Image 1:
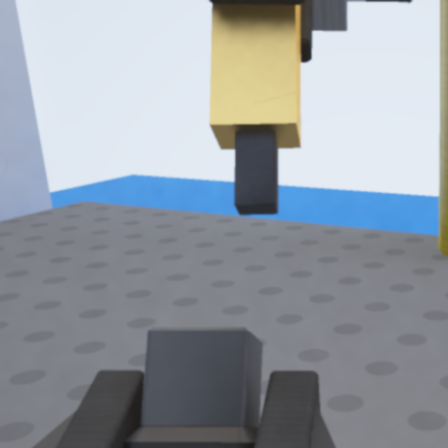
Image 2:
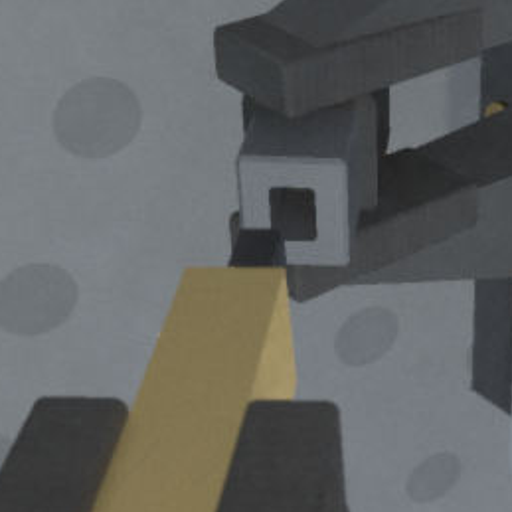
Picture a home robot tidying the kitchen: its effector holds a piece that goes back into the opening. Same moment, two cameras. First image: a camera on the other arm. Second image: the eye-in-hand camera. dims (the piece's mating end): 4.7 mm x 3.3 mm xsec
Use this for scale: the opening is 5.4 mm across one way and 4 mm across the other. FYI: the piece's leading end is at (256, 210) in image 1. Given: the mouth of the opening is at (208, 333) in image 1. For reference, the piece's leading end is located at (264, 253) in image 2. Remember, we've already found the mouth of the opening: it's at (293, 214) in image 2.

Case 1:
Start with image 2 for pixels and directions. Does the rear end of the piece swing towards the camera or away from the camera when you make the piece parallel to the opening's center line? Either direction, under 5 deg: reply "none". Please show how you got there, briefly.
Tip at (264, 253)
20 mm back along its center line: (212, 429)
If it were straight, that would be at (212, 420)
The difference has a component of 8.3 px away from the camera
At about 12.31 px/mm, that's 8.3 / 12.31 = 0.7 mm
Its rear end leans asin(0.7 / 20) = 2° that way, so its tip points towards the camera
Answer: none

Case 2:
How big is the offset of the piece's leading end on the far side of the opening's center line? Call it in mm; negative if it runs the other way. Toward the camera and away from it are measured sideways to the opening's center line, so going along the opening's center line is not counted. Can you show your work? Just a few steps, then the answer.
Image 2: tip at (264, 253), opening at (293, 214)
Image 1: tip at (256, 210), opening at (208, 333)
Let g be the gap along the axis, d the offset away from image 2's camera, and s the offset to the right in image 2
s ≈ -1.3 mm
In image 2 it looks 3.5 mm out along the axis: 0.52 g + 0.86 d + 0.01 s = 3.5
In image 1 it looks 14.5 mm out along the axis: 0.99 g - 0.08 d + 0.13 s = 14.5
Solving: g = 14.4 mm, d = -4.6 mm
Answer: -4.6

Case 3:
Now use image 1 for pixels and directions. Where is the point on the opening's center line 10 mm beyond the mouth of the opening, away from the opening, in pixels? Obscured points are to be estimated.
(213, 247)

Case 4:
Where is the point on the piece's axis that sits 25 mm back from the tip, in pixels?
(257, 18)

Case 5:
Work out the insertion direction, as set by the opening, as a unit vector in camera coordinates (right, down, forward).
[0.00, 0.98, -0.21]

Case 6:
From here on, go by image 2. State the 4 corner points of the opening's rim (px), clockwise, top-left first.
(268, 186), (314, 188), (317, 241), (271, 240)

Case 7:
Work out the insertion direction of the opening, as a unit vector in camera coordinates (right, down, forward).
[-0.01, -0.52, 0.85]

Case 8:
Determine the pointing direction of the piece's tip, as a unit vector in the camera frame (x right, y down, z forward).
[0.00, -0.55, 0.83]

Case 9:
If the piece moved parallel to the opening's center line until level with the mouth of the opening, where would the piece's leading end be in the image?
(292, 165)

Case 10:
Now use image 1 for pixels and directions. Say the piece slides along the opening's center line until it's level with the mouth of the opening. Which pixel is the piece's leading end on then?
(251, 333)

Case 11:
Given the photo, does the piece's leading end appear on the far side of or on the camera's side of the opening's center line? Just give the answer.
camera's side

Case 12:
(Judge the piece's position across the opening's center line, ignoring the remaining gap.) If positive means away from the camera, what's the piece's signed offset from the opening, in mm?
-1.2 mm

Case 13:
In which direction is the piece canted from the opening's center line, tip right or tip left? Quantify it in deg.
right, 2 deg
